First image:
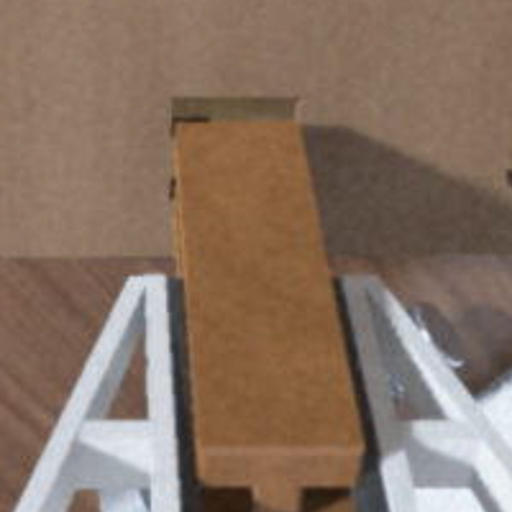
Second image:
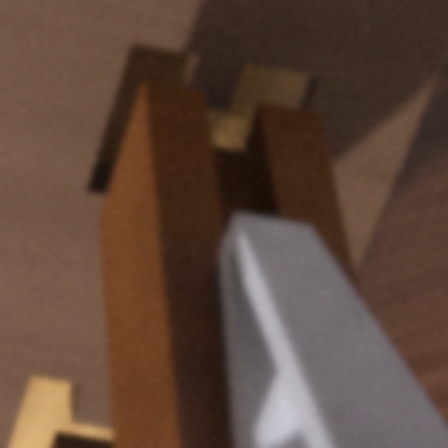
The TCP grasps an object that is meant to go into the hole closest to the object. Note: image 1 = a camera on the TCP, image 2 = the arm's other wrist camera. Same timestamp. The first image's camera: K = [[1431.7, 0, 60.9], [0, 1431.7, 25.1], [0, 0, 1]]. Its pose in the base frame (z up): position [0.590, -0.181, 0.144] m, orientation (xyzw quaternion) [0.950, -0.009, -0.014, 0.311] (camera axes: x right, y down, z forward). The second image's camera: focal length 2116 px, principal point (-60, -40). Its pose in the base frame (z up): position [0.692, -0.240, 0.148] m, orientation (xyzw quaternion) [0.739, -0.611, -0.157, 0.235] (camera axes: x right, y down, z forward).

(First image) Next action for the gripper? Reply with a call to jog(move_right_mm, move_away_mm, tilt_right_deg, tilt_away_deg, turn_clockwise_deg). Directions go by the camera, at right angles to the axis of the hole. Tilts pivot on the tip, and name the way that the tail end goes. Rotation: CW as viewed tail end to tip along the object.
jog(0.3, -0.3, 0, 0, 0)
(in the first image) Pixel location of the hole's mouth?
(234, 149)
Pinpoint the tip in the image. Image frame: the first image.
(234, 168)
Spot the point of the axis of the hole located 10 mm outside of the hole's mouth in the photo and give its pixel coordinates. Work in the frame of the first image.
(242, 207)
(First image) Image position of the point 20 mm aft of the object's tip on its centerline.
(250, 294)
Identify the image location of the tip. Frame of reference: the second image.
(206, 162)
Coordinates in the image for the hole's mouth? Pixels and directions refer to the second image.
(199, 135)
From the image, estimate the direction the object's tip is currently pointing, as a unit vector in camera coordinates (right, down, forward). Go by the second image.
[0.02, -0.53, 0.85]
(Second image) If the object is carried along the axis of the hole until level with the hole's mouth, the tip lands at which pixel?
(203, 139)
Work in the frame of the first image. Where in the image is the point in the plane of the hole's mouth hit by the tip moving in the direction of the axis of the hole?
(232, 152)
